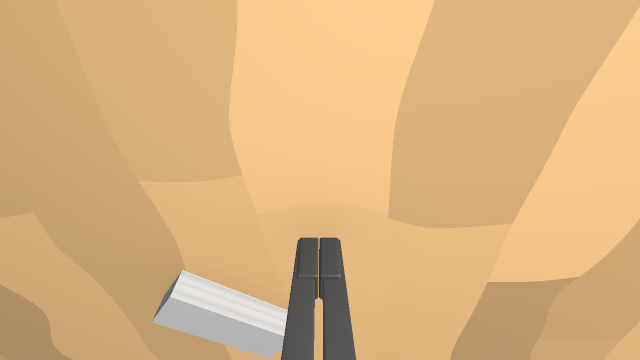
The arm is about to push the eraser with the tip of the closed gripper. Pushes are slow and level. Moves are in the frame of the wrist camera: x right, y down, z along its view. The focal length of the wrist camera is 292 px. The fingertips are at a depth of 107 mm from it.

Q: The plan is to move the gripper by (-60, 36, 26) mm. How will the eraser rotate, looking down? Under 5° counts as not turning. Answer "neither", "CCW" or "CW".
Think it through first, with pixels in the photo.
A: The push goes from (318, 249) to (186, 314).
In the photo, it goes mostly left.
The center of mass is at (228, 317). Projected to the push's height, it's at (227, 322).
The push's line passes above the center of mass.
Pushing left, above the center of mass, turns it counterclockwise.
Answer: CCW

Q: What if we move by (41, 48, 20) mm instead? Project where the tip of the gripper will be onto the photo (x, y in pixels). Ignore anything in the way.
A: (414, 347)
